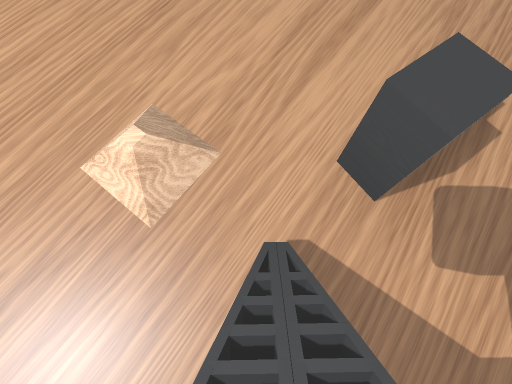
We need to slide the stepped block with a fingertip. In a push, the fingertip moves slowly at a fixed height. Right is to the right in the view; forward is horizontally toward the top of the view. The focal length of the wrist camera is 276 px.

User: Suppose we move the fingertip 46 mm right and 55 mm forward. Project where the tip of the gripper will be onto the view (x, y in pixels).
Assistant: (362, 146)

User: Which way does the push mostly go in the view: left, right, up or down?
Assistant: up

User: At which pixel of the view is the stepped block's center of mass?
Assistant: (419, 125)

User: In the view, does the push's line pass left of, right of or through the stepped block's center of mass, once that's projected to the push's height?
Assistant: Left of it

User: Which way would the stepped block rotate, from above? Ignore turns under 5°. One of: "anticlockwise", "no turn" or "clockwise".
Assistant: clockwise

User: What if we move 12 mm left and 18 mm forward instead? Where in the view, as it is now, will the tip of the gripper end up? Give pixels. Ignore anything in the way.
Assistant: (247, 214)

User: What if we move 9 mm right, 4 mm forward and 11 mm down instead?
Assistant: (292, 249)

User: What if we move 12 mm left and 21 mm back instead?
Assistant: (246, 304)
